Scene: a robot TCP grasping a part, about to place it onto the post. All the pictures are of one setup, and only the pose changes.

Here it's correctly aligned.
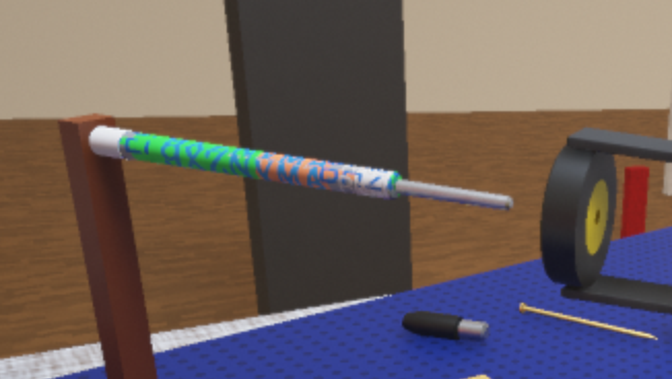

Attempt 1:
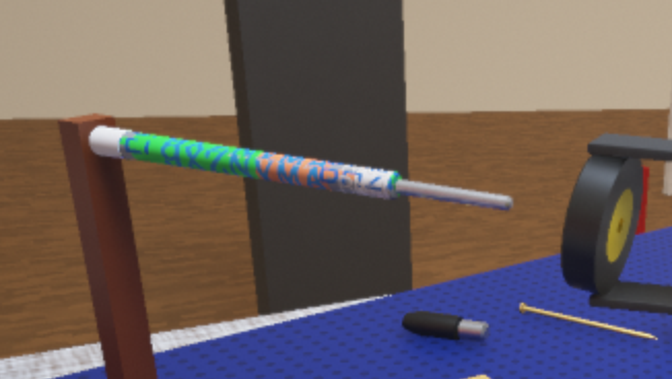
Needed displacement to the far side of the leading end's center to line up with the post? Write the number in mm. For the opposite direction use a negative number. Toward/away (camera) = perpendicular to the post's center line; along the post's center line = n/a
+1.8

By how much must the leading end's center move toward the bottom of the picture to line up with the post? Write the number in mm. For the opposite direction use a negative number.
-0.5

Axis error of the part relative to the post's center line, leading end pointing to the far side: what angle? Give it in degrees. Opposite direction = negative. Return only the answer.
+1.0
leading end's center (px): x=587, y=217

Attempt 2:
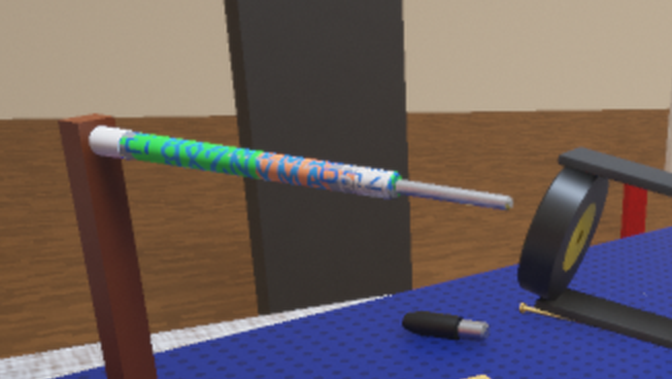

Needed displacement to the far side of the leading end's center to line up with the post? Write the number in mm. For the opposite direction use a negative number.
-4.9

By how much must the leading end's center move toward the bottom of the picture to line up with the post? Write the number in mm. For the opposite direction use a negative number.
-4.5

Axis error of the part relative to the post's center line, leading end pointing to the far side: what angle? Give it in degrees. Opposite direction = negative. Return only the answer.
-4.4
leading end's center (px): x=549, y=224

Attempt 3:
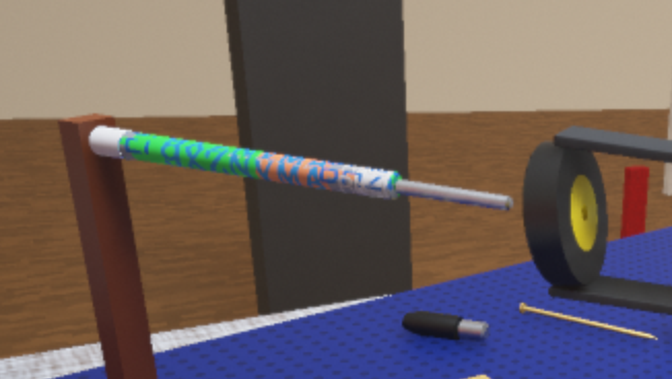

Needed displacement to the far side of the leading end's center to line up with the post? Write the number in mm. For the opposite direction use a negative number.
+1.6

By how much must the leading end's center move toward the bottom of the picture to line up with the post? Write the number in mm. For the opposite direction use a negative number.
-1.3

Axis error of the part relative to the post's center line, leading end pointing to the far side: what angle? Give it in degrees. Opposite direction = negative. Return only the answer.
+4.4
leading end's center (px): x=551, y=214

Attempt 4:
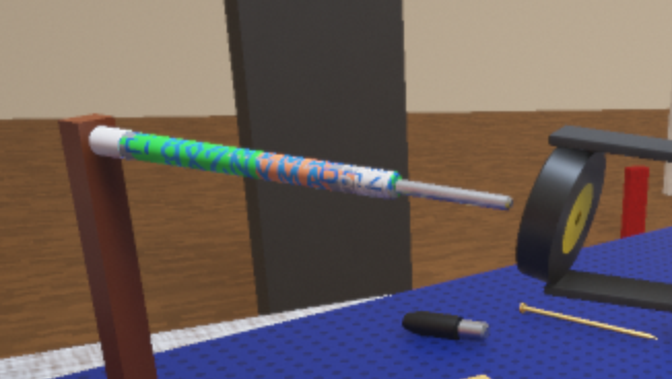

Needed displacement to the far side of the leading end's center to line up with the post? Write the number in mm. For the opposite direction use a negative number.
+0.6

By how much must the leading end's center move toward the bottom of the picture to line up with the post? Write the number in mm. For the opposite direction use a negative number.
+0.9

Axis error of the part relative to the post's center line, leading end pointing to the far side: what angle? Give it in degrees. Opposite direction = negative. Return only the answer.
-3.2
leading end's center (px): x=546, y=206

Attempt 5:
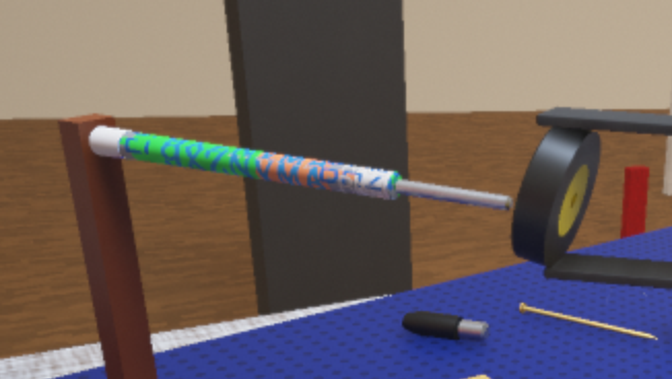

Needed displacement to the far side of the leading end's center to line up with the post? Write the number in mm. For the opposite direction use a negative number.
+2.3

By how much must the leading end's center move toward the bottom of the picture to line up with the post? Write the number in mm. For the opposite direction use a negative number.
+6.2

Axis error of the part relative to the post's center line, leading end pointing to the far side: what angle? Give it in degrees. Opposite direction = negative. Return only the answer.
-3.5
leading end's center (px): x=541, y=188

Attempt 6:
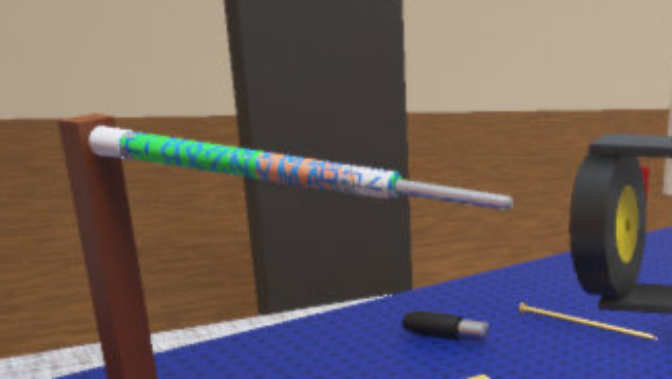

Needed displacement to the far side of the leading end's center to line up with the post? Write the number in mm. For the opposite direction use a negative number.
+6.0

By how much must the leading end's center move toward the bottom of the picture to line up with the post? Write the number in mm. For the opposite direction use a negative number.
-1.7

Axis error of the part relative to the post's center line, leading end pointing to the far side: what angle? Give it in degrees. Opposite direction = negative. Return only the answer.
+3.1
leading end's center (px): x=593, y=222

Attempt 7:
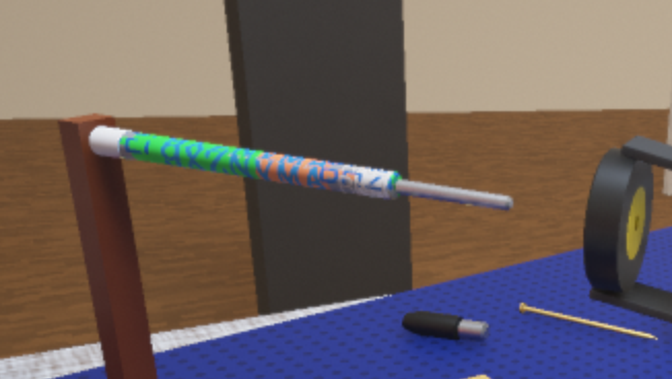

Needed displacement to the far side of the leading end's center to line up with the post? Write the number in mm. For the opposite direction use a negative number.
-3.7

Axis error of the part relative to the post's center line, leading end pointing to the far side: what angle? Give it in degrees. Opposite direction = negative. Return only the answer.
0.0
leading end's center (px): x=603, y=218
